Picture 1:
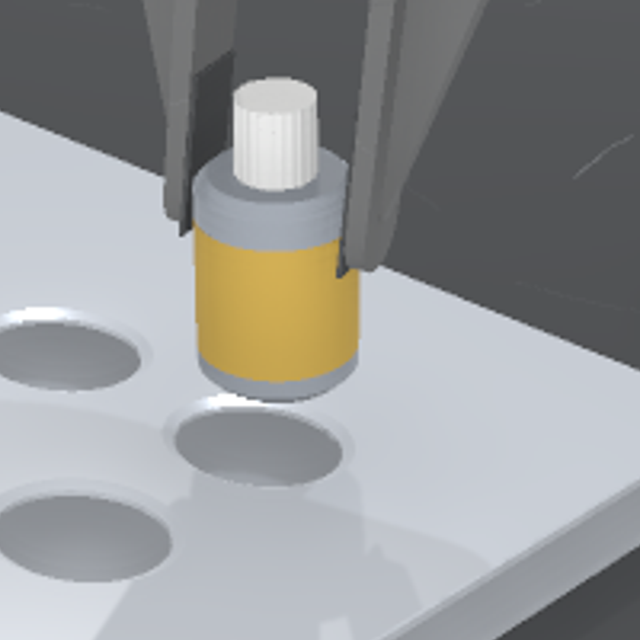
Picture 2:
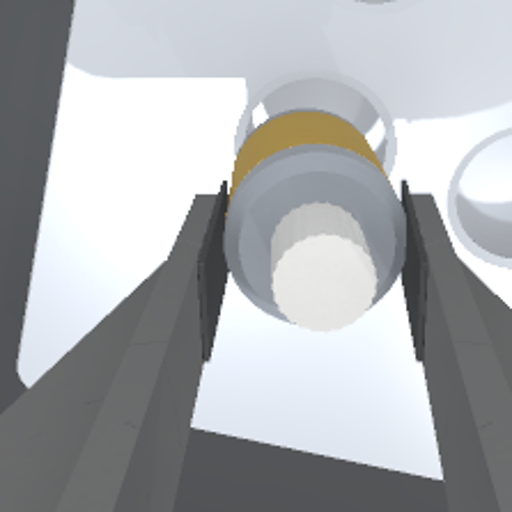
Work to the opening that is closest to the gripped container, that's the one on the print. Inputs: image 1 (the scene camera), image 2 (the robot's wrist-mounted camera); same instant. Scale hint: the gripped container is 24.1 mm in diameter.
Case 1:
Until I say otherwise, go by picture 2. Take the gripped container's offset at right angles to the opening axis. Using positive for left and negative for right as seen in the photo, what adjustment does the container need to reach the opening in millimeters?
-1.7 mm
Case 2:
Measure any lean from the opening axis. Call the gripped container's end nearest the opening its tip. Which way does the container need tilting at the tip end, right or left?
Right
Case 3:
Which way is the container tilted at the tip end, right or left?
Left
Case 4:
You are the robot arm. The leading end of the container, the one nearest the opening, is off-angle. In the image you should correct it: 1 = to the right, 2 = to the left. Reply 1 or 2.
1
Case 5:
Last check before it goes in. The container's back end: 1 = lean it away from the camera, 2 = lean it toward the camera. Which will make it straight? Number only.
1
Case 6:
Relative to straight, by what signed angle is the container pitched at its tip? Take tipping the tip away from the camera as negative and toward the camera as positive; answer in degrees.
-7°
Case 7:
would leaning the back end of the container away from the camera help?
yes
